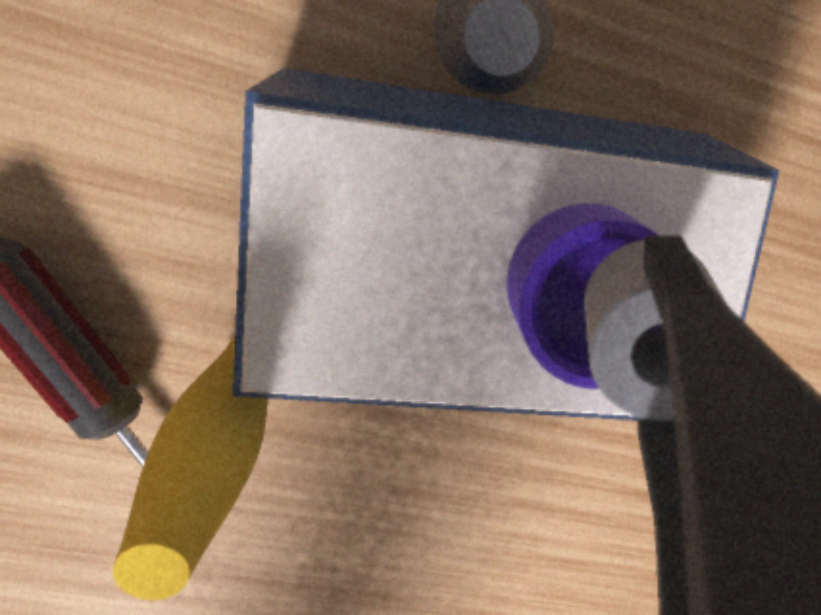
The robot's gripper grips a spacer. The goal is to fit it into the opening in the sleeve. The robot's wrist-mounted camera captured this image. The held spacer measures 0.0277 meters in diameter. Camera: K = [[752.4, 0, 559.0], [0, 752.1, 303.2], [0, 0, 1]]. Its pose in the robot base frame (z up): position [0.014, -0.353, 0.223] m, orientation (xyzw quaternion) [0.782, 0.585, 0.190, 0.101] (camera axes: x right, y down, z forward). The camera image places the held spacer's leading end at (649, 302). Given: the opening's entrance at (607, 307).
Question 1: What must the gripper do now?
Swing the spacer's back end 11 degrees to the right and 4 degrees toward the top of the picture, pivoting on its leading end. Shift the spacer 8.5 mm to the left and 1.6 mm toward the bottom of the picture. Then slide it straight in.

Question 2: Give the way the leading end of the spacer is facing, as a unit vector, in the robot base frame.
[0.07, 0.16, -0.98]

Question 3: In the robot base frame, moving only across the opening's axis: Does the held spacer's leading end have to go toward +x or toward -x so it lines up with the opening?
-x

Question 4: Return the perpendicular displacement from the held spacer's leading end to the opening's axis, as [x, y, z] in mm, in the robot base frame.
[-0.7, -8.7, 0.3]

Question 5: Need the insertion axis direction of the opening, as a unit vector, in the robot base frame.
[0.08, -0.04, -1.00]

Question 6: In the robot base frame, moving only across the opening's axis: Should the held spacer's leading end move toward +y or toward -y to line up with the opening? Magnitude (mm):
8.7 mm -y

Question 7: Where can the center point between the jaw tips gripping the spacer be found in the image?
(658, 339)

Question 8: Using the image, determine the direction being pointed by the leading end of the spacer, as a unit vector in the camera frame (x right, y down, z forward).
[0.00, -0.36, 0.93]

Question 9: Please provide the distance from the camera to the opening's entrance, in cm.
16.2 cm

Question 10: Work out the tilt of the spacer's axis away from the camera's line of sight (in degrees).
22

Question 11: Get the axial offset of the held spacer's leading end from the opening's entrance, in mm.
2.9

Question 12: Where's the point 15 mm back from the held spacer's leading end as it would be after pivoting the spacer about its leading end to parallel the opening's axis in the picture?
(673, 324)
